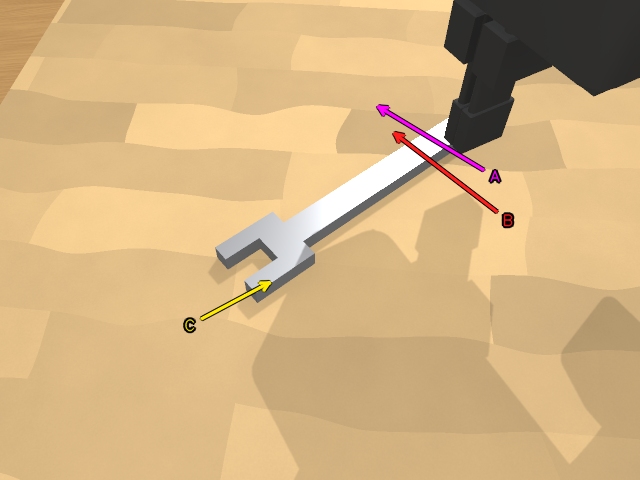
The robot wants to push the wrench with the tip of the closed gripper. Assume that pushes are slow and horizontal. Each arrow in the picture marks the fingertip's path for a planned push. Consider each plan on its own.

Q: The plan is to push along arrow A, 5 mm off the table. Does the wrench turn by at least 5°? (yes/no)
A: yes

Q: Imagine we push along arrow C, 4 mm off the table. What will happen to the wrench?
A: It slides along with almost no turn.
